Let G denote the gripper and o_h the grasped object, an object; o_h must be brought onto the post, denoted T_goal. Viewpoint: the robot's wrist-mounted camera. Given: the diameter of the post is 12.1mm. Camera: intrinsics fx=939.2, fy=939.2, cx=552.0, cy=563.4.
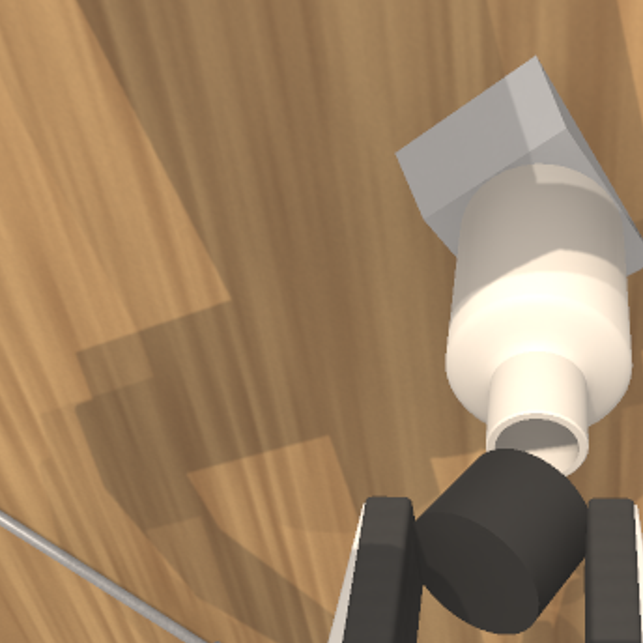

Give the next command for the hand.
Swing the object's tail end 29.6 degrees right and 7.0 degrees farther from the camera, pivoting on its leading end. Move the object 3.1 mm closer to the camera. Then guide it straight on.
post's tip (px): (537, 449)
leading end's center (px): (530, 508)
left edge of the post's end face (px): (485, 447)
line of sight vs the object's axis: 50.4 degrees
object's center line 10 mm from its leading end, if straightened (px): (528, 578)
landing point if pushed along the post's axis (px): (531, 467)
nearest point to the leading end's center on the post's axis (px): (536, 491)
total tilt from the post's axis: 30.3 degrees
